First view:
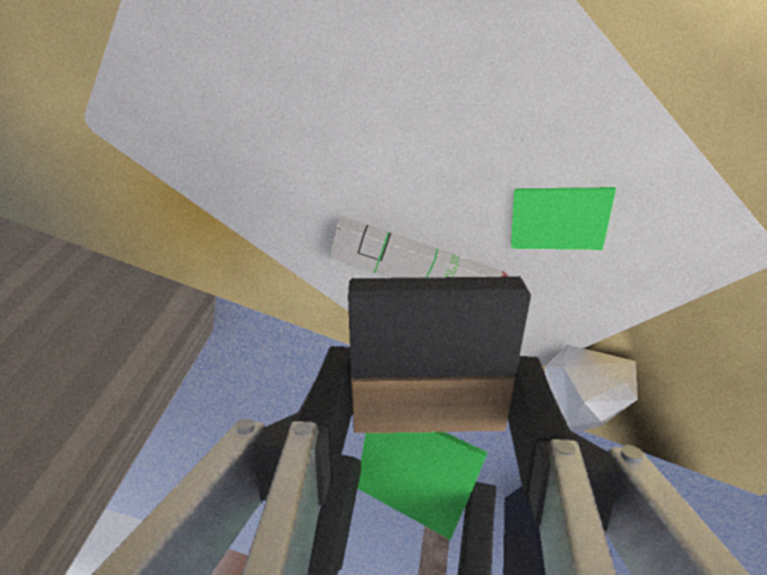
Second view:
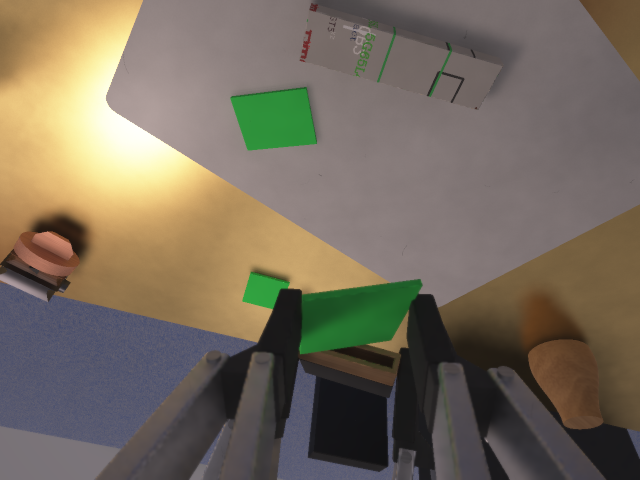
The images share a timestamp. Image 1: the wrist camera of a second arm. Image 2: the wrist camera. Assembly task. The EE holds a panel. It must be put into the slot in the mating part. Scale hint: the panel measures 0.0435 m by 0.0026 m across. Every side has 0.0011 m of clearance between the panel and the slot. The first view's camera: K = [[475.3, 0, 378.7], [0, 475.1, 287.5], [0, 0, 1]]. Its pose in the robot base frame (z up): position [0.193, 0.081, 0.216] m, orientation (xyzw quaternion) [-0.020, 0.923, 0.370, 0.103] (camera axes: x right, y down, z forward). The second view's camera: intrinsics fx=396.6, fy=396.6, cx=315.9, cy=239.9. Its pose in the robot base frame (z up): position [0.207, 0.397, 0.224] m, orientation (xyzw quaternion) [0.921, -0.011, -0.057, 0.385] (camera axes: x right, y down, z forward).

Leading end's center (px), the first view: (427, 426)
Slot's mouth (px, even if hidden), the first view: (428, 421)
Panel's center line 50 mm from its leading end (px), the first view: (405, 503)
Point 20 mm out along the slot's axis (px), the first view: (425, 460)
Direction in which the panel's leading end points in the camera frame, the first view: [0.12, -0.81, -0.58]
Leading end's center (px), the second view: (345, 344)
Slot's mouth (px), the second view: (345, 349)
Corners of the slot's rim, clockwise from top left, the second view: (301, 331), (394, 357), (392, 367), (298, 340)
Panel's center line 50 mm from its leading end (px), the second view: (361, 296)
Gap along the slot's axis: 3 mm
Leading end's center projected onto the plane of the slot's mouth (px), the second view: (346, 346)
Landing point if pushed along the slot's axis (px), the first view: (427, 419)

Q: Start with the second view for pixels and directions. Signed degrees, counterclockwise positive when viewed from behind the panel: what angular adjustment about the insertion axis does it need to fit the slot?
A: -28

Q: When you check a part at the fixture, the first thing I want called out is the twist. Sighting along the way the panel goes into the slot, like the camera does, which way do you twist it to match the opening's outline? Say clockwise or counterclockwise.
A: clockwise

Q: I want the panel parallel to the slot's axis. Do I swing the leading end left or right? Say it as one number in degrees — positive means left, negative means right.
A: -8

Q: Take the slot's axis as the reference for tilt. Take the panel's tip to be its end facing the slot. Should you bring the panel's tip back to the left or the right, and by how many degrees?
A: The right, 8°

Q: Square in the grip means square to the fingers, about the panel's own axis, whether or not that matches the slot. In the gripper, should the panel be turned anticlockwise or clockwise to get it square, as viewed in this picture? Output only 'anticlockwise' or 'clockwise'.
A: clockwise

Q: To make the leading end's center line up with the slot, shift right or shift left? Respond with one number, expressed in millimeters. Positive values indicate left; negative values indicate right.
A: 0

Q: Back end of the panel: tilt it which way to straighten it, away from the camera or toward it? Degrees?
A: Toward the camera, 2°

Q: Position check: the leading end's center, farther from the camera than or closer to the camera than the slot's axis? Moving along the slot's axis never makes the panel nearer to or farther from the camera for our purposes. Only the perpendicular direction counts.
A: Farther

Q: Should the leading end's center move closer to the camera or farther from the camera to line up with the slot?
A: Closer

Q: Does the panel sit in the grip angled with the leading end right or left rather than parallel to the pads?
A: Left
